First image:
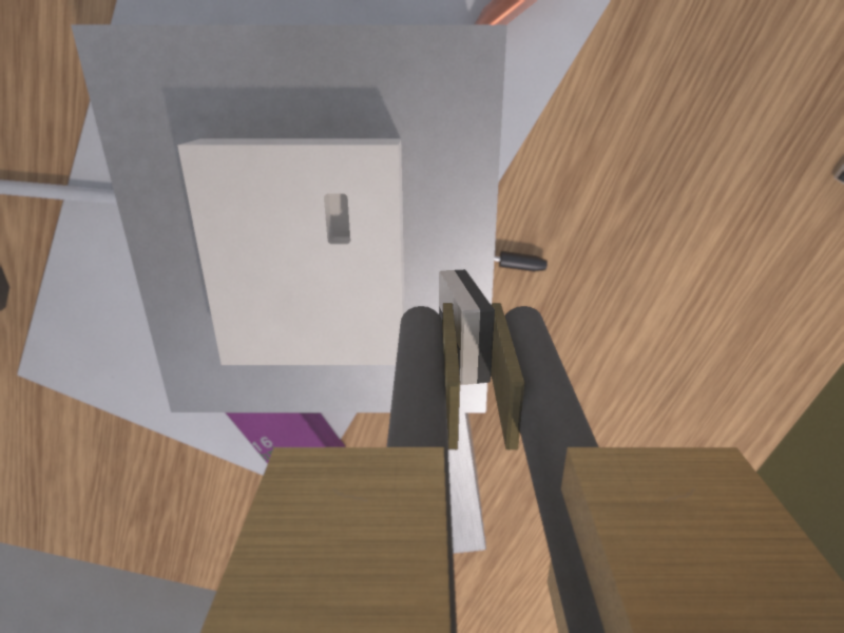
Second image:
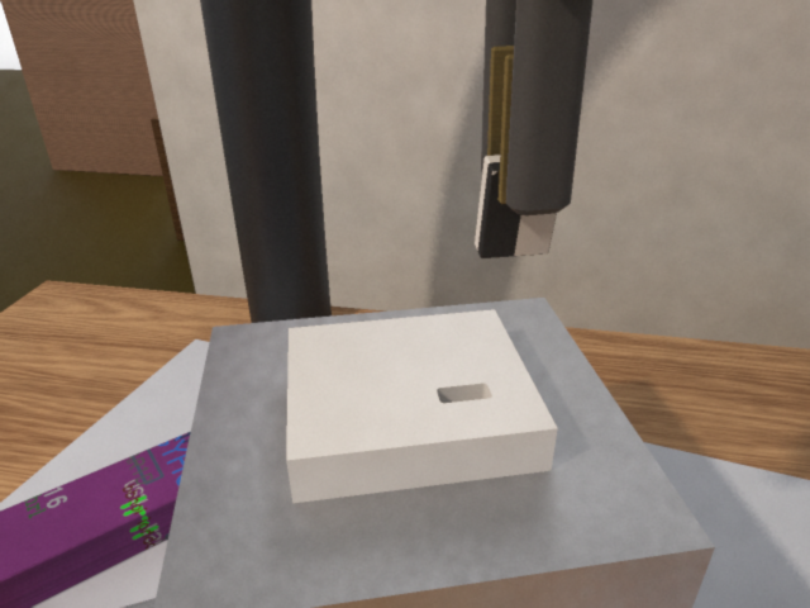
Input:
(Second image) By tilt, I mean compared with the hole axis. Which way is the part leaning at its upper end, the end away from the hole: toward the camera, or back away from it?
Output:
Toward the camera
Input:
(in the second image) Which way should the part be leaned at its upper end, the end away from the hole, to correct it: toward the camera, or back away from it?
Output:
Back away from it
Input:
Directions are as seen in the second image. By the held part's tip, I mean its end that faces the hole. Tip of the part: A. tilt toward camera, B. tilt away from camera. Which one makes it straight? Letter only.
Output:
A
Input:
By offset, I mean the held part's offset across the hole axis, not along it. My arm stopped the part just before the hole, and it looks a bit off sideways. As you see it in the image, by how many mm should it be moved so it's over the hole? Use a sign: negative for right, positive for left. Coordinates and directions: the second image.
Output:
+10.1 mm
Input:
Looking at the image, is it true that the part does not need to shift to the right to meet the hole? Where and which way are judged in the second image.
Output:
Yes
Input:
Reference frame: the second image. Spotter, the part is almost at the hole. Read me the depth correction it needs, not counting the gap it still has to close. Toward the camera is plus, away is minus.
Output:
-35.6 mm
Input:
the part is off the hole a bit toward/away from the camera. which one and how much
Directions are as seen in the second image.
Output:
toward, 35.6 mm
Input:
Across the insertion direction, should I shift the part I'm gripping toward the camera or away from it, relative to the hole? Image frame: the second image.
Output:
I should shift it away from the camera.
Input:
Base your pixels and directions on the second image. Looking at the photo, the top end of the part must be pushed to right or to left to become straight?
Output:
left
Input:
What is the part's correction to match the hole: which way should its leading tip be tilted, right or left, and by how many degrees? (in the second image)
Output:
Right, 3 degrees
